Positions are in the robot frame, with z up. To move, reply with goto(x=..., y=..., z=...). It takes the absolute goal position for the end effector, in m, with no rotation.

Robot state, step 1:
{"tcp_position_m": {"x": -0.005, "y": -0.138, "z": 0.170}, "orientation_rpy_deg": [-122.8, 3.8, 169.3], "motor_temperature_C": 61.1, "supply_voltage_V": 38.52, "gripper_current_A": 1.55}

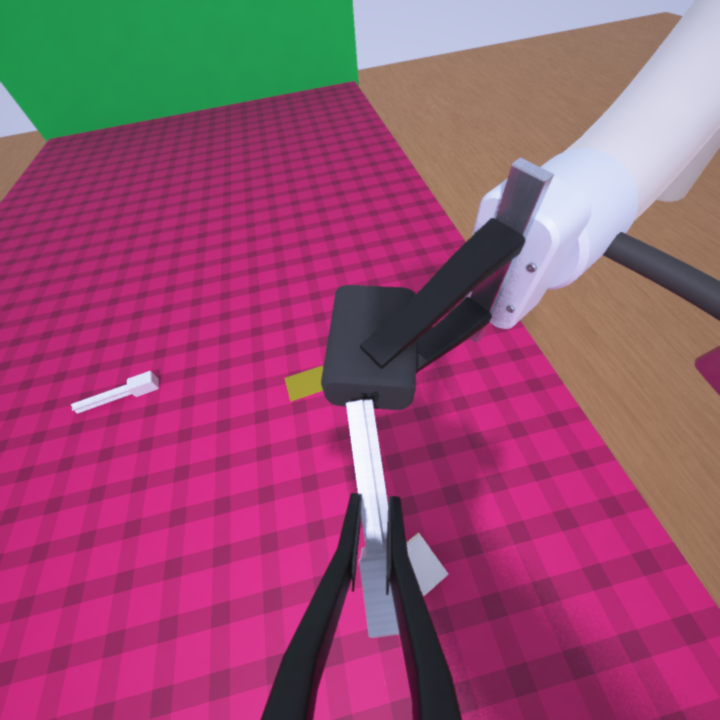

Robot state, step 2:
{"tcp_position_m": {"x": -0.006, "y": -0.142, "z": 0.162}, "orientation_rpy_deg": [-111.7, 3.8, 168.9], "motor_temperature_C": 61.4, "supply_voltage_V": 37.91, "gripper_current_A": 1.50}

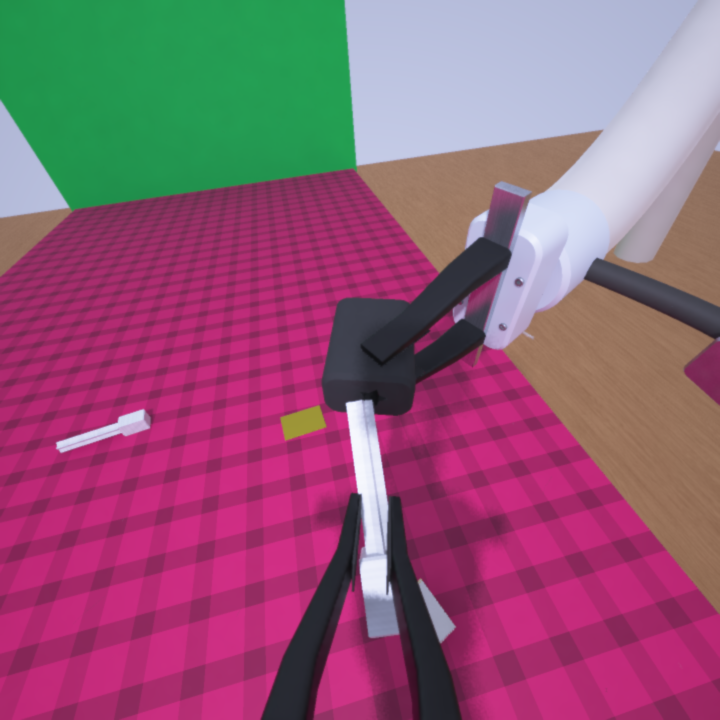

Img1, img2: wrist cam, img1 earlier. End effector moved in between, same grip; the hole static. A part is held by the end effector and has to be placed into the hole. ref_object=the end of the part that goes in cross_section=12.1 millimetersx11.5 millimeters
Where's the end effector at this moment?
{"x": -0.006, "y": -0.142, "z": 0.162}
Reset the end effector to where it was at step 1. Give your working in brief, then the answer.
Now at {"x": -0.006, "y": -0.142, "z": 0.162}
Move by {"x": 0.001, "y": 0.004, "z": 0.008}
x: -0.006 + 0.001 = -0.005
y: -0.142 + 0.004 = -0.138
z: 0.162 + 0.008 = 0.170
Final answer: goto(x=-0.005, y=-0.138, z=0.170)
